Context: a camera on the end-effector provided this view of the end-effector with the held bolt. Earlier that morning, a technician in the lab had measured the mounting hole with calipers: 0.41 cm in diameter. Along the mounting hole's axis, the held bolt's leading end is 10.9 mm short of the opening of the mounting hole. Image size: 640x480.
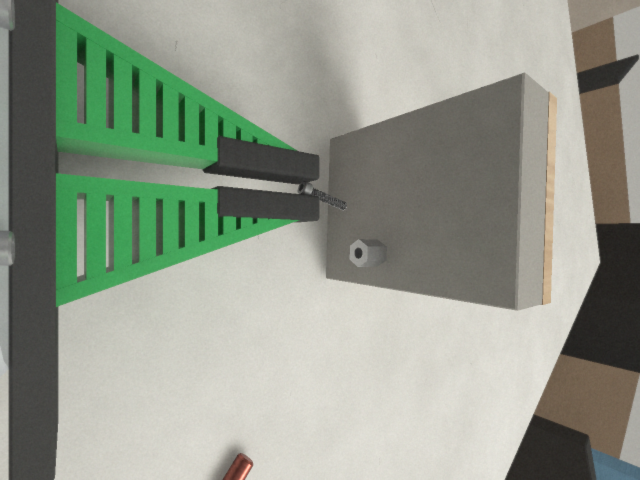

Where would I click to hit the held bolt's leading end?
[344, 206]
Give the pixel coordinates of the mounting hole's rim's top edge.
[358, 247]
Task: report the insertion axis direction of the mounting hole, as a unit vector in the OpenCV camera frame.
[0.79, 0.02, 0.62]
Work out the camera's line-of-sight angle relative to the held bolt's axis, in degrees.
55
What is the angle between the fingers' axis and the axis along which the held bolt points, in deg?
16
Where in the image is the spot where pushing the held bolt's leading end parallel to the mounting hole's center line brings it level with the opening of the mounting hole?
[367, 209]
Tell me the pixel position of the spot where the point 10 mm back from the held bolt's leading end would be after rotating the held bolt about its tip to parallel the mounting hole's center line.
[321, 203]
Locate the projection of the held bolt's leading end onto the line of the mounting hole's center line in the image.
[335, 253]
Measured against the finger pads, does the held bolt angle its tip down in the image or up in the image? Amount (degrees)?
16° down
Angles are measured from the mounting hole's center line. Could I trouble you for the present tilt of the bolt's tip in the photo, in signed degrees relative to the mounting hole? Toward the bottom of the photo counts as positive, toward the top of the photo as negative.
+14°
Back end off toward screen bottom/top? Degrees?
Toward screen top, 14°
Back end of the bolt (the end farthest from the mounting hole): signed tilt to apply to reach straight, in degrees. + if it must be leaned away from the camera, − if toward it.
-5°
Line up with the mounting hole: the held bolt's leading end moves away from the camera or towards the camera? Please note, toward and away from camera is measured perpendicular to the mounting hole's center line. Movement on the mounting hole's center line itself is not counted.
Away
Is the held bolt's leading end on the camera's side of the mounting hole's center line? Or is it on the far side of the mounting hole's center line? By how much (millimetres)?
2.9 mm to the camera's side
